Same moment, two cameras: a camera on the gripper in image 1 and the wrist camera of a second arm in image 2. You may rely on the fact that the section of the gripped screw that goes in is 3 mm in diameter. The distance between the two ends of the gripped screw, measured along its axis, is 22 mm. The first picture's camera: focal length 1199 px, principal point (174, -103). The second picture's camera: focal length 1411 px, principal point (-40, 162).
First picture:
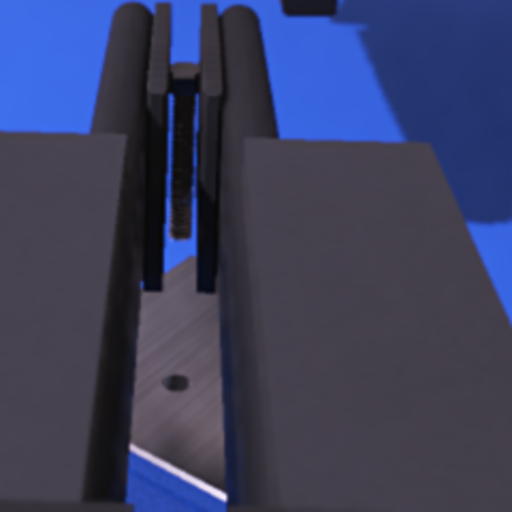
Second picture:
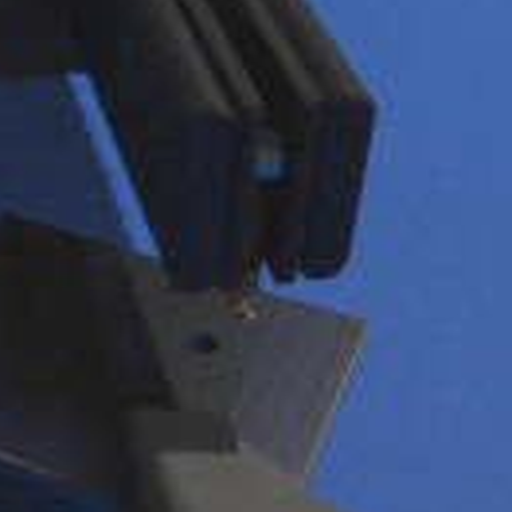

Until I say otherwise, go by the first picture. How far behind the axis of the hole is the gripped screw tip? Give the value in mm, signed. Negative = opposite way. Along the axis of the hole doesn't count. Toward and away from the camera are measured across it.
9.6
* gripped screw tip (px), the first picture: (180, 236)
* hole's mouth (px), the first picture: (176, 383)
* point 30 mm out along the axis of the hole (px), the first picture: (182, 148)
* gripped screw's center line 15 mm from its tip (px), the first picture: (183, 123)
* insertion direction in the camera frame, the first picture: [-0.02, 0.97, 0.23]
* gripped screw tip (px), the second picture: (240, 311)
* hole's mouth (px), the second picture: (204, 343)
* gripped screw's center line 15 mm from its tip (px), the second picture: (254, 199)
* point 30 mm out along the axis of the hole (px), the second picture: (227, 133)
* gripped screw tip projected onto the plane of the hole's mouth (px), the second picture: (228, 403)
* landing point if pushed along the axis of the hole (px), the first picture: (177, 335)

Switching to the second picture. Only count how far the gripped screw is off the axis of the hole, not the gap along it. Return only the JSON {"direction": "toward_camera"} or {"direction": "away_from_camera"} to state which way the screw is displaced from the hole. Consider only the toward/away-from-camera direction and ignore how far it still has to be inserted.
{"direction": "toward_camera"}

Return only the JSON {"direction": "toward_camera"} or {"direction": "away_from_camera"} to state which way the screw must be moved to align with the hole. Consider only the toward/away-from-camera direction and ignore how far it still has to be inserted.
{"direction": "away_from_camera"}
